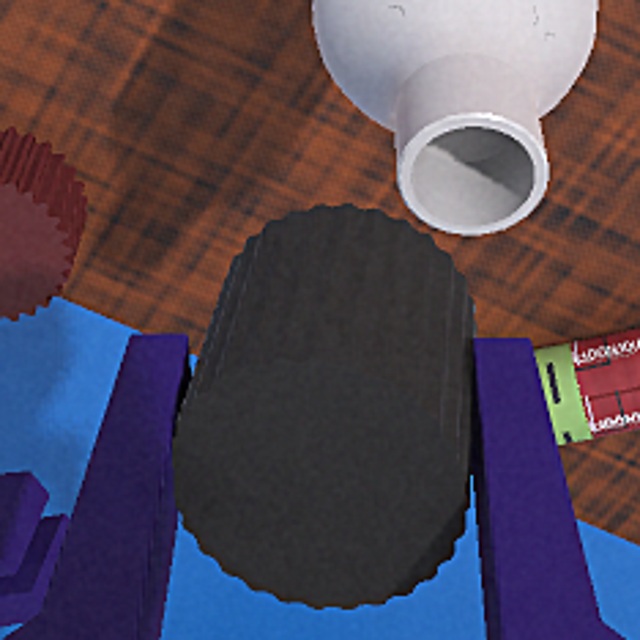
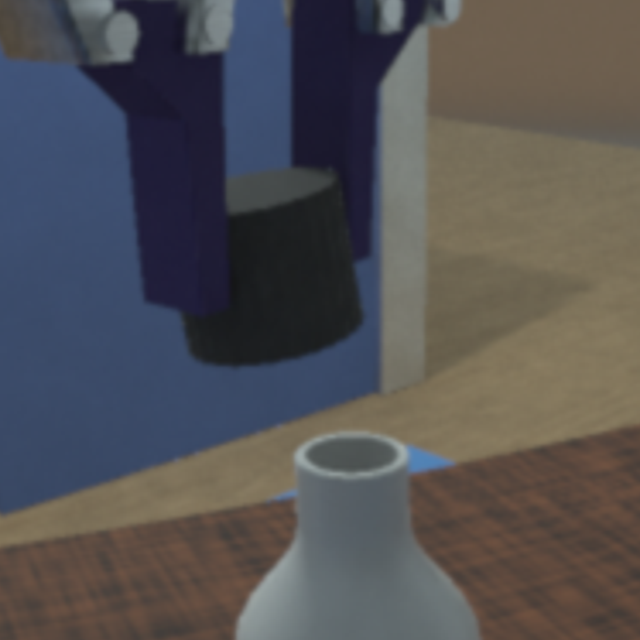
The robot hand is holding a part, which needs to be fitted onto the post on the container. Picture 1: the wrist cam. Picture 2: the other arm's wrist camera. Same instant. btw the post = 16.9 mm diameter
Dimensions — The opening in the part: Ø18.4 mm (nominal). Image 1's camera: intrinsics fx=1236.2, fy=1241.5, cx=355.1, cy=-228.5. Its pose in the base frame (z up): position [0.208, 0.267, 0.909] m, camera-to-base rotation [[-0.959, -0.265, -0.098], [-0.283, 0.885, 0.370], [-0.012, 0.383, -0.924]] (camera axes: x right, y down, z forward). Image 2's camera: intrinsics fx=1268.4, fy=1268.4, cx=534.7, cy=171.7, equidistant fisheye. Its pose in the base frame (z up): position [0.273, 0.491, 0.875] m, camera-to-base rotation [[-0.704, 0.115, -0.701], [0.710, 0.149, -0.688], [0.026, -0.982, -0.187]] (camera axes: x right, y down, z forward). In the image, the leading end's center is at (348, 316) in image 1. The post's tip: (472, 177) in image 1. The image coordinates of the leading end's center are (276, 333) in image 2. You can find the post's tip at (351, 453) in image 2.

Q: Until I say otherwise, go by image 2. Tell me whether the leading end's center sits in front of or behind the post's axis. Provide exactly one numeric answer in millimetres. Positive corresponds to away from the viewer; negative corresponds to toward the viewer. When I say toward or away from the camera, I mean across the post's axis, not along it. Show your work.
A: Image 2: leading end at (276, 333), post at (351, 453)
Image 1: leading end at (348, 316), post at (472, 177)
Let g be the gap along the axis, d the offset away from image 2's camera, and s the offset to the right in image 2
s ≈ -10.2 mm
In image 2 it looks 16.3 mm out along the axis: 0.92 g + 0.4 d + 0.01 s = 16.3
In image 1 it looks -13.0 mm across the axis (right is positive): 0.86 d + 0.52 s = -13.0
Solving: g = 21.7 mm, d = -8.9 mm
=> -8.9
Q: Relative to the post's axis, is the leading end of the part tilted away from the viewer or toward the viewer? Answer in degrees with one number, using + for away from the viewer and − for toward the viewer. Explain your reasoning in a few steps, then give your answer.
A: If it were straight, the part would be seen about 72° from end-on
It's seen about 72° from end-on
Its rear end leans 72 - 72 = 0°
=> 0
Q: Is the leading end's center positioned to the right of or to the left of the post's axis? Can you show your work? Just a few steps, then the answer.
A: Leading end at (276, 333), post at (351, 453)
Gap along the axis ≈ 21.8 mm
Pushed straight on, it lands at (281, 481)
Its miss has a component of 71.0 px to the left
Scale that way ≈ 6.98 px/mm
Offset = 71.0 / 6.98 = 10.2 mm
=> left
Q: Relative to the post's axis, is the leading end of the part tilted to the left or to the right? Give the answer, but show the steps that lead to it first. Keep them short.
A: Leading end at (276, 333)
10 mm back along its center line: (261, 262)
If it were straight, that would be at (274, 260)
The difference has a component of 12.5 px to the left
At about 7.53 px/mm, that's 12.5 / 7.53 = 1.7 mm
Its rear end leans asin(1.7 / 10) = 10° that way, so its leading end points to the right
=> right
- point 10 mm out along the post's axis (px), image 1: (480, 243)
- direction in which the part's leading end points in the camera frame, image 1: [0.12, -0.26, 0.96]
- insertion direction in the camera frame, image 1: [0.01, -0.38, 0.92]
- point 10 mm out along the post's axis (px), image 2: (350, 390)
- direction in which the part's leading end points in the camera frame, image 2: [0.14, 0.97, 0.22]
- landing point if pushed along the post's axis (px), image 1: (351, 159)
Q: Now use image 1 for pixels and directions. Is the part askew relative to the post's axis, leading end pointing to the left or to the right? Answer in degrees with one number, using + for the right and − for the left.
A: 6
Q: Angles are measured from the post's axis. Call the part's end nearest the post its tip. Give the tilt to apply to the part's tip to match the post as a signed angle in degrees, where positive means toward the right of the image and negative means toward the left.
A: -6°
